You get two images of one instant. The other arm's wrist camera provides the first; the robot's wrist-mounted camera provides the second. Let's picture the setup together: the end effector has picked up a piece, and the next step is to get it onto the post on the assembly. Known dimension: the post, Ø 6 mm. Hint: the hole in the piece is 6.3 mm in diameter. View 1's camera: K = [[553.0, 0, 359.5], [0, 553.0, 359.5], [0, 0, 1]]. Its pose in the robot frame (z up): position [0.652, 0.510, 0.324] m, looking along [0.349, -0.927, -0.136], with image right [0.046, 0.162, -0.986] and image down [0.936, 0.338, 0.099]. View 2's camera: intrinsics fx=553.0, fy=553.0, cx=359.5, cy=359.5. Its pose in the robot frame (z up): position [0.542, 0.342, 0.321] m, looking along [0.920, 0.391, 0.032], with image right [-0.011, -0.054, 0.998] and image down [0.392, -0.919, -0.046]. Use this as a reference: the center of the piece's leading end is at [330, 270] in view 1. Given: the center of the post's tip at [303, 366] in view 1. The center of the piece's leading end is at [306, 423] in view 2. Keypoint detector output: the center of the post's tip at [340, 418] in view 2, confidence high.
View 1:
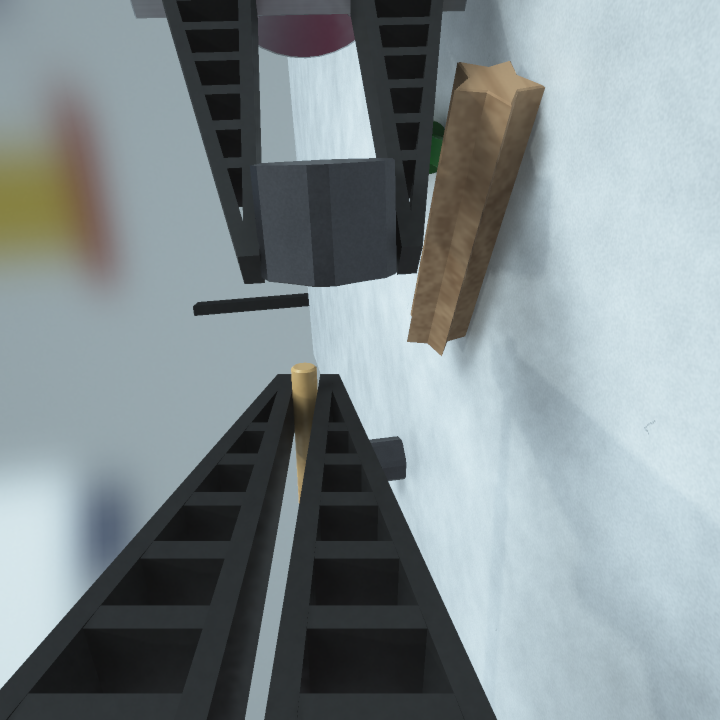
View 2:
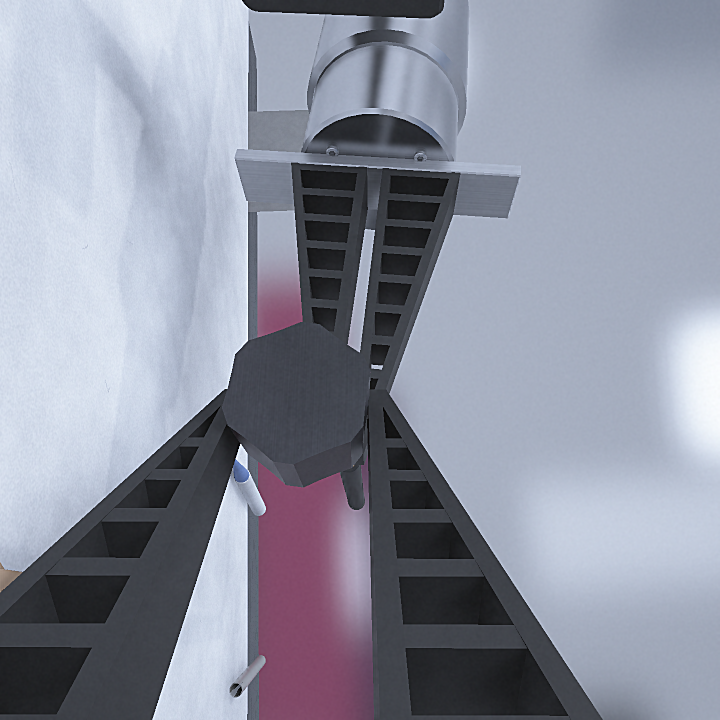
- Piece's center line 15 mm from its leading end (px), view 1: [326, 203]
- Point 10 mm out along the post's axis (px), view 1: [301, 324]
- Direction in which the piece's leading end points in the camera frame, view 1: [0.04, 0.93, 0.37]
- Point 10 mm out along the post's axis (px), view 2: [338, 407]
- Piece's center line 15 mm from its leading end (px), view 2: [301, 403]
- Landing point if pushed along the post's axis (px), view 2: [314, 443]
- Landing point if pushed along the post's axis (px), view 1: [333, 354]
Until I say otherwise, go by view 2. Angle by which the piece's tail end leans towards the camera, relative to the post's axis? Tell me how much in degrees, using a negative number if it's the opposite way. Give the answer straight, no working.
-1
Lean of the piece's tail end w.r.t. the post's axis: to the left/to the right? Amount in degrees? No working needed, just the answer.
2° right
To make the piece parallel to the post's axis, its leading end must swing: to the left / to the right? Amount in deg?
2° right
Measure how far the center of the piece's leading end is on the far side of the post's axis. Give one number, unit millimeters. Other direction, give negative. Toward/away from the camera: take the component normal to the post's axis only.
-5.1
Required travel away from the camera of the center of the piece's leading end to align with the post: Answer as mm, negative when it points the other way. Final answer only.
5.1
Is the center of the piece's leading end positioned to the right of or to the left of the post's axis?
Left
